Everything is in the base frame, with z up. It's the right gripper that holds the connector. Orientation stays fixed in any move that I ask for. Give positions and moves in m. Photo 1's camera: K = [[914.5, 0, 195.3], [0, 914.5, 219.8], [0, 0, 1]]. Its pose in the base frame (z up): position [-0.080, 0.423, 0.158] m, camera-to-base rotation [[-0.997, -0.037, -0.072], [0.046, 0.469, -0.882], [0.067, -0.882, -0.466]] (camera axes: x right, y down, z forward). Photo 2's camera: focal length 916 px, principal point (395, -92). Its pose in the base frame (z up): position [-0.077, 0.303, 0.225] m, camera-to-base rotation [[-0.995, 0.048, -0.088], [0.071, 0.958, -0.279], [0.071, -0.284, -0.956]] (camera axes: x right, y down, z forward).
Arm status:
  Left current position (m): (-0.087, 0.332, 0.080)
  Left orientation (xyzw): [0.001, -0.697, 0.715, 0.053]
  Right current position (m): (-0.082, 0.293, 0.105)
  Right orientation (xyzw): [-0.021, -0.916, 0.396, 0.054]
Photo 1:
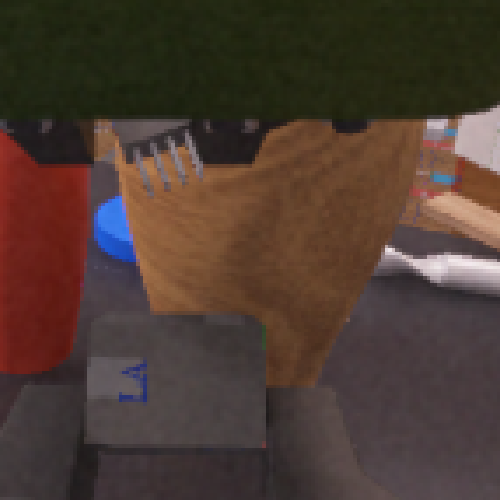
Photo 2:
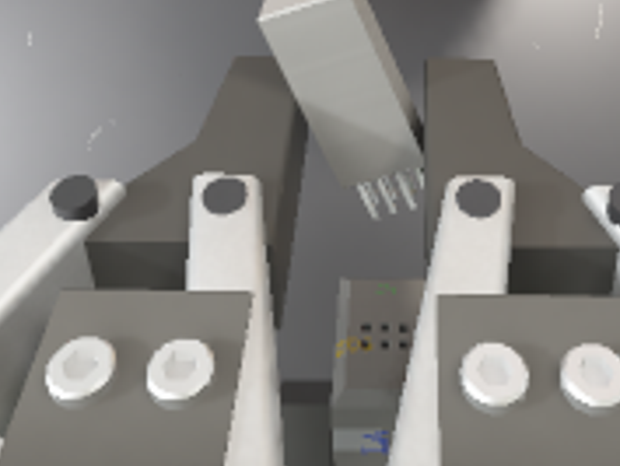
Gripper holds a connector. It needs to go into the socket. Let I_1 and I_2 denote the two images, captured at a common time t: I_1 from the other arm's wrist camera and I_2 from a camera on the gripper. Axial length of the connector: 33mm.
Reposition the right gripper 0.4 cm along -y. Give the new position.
(-0.082, 0.289, 0.105)
